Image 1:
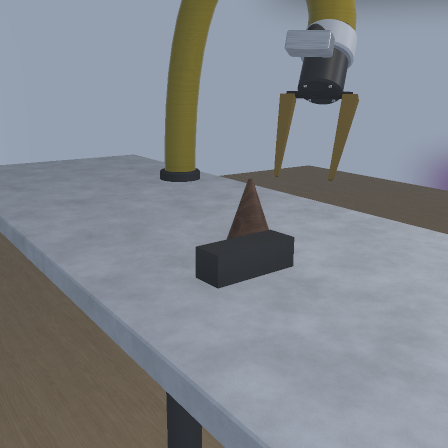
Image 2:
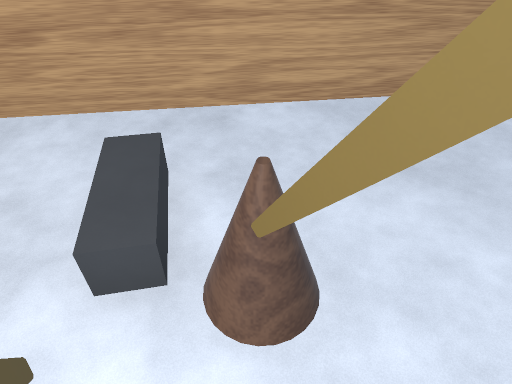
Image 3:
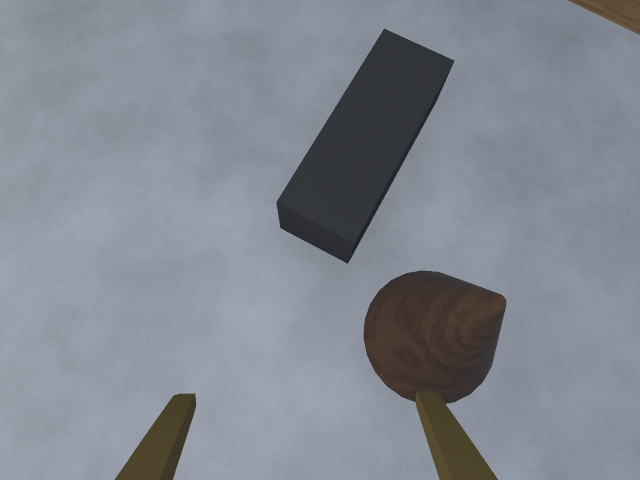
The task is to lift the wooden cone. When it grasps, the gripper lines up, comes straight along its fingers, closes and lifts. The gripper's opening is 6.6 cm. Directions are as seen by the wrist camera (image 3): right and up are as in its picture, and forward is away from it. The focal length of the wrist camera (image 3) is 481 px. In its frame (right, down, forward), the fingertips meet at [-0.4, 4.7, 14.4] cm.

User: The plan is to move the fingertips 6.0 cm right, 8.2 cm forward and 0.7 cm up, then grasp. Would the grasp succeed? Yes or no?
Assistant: Yes

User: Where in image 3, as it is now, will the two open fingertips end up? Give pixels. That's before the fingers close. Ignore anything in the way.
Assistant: [368, 326] and [507, 325]

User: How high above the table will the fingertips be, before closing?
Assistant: 1.6 cm

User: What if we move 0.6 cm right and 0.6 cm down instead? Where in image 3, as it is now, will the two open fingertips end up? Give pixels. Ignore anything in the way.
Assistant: [215, 420] and [435, 417]

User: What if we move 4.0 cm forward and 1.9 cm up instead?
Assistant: [223, 315] and [395, 314]

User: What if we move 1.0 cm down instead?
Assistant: [195, 434] and [416, 431]
